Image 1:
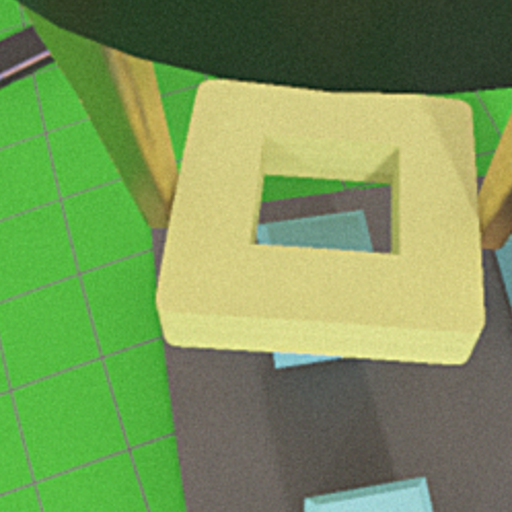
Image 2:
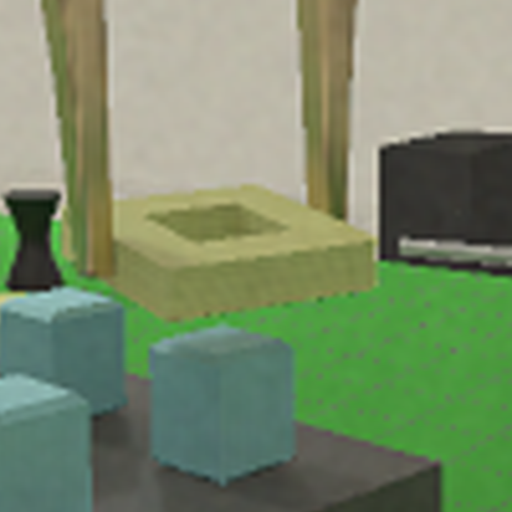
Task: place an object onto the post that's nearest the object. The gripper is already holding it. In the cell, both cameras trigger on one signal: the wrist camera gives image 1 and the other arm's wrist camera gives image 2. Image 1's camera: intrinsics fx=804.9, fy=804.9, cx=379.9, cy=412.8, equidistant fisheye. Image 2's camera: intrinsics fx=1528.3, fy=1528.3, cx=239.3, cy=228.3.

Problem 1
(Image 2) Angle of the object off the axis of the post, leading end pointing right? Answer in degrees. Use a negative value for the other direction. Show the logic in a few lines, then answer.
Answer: Leading end at (214, 271)
10 mm back along its center line: (216, 227)
If it were straight, that would be at (214, 226)
The difference has a component of 1.9 px right
At about 4.54 px/mm, that's 1.9 / 4.54 = 0.4 mm
Its back end leans asin(0.4 / 10) = 2° that way, so its leading end points left
Answer: -2
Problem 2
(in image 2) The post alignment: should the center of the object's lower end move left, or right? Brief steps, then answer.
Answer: Leading end at (214, 271), post at (221, 339)
Gap along the axis ≈ 15.2 mm
Pushed straight on, it lands at (215, 337)
Its miss has a component of 5.4 px left
Scale that way ≈ 4.49 px/mm
Offset = 5.4 / 4.49 = 1.2 mm
Answer: Right
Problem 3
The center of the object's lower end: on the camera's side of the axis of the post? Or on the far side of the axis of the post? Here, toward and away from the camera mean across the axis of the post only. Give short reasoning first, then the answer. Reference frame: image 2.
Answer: Image 2: leading end at (214, 271), post at (221, 339)
Image 1: leading end at (324, 229), post at (320, 259)
Let g be the gap along the axis, d the offset away from image 2's camera, and s the offset to the right in image 2
s ≈ -1.2 mm
In image 2 it looks 15.1 mm out along the axis: 0.97 g + 0.25 d = 15.1
In image 1 it looks 5.6 mm out along the axis: 0.47 g - 0.77 d + 0.43 s = 5.6
Solving: g = 15.2 mm, d = 1.3 mm
Answer: Far side
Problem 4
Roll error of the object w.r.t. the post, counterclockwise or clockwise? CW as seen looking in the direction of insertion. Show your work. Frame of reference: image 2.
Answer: Across its leading end, its midline runs from (108, 286) to (313, 257)
Matched to the post, that would run from (124, 294) to (296, 250)
So it's rolled about 14° clockwise
Answer: Clockwise
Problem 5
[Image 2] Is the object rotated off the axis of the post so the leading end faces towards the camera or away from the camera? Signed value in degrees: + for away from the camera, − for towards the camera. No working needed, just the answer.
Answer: +6
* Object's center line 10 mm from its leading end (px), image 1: (328, 195)
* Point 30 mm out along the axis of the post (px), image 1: (326, 176)
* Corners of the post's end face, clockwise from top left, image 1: (267, 226), (356, 214), (374, 294), (281, 308)
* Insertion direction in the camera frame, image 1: [-0.10, 0.30, 0.95]
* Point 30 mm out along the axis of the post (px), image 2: (219, 206)
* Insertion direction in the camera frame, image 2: [0.01, 0.98, 0.18]
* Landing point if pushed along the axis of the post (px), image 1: (321, 267)
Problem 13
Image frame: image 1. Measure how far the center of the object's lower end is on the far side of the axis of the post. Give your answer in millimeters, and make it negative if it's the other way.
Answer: -1.8
